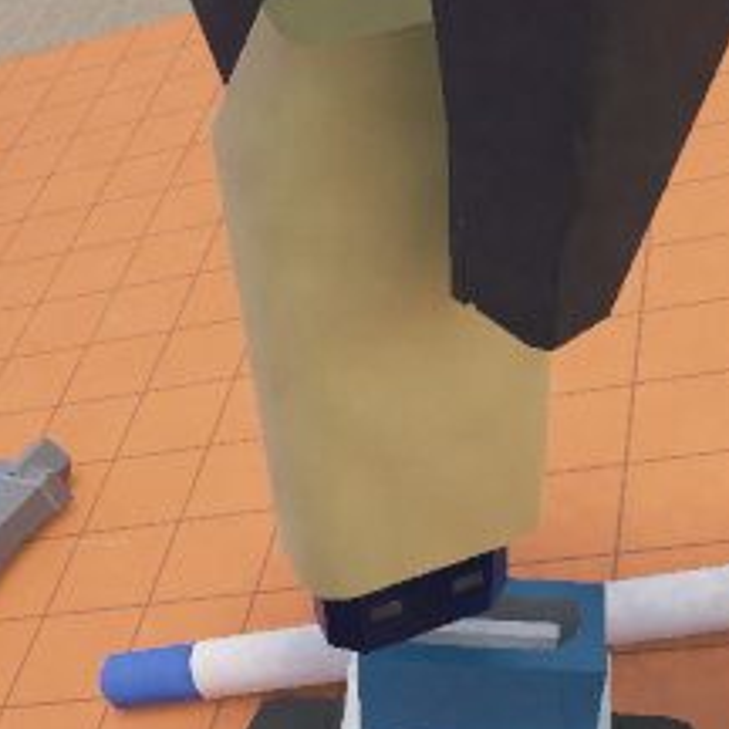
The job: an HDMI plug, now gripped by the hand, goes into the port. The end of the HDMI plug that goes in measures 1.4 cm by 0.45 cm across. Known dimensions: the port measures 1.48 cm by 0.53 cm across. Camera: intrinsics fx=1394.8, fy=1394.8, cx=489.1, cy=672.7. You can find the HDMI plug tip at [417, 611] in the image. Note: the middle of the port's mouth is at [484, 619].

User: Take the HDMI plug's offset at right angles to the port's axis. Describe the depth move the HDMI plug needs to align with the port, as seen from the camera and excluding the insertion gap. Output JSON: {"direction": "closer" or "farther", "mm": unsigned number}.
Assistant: {"direction": "farther", "mm": 2}

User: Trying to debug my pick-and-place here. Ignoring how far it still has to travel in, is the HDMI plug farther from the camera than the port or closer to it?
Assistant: Closer

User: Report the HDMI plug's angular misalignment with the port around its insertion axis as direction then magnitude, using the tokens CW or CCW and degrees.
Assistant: CCW 27

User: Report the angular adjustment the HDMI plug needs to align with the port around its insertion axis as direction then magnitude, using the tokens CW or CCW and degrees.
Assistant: CW 27

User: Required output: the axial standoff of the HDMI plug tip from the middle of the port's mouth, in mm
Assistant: 3

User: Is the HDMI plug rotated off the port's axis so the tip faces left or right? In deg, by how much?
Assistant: 2° right

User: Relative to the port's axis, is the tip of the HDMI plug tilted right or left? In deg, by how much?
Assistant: 2° right

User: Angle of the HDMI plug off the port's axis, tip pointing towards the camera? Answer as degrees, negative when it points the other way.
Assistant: -2

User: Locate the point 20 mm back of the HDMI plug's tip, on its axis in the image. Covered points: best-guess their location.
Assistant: [406, 405]

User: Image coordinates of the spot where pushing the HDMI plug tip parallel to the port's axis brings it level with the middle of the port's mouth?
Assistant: [417, 634]

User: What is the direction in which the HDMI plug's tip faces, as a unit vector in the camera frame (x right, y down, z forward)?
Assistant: [-0.01, 0.59, 0.81]

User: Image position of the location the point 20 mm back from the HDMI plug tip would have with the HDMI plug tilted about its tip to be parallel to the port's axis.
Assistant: [419, 397]
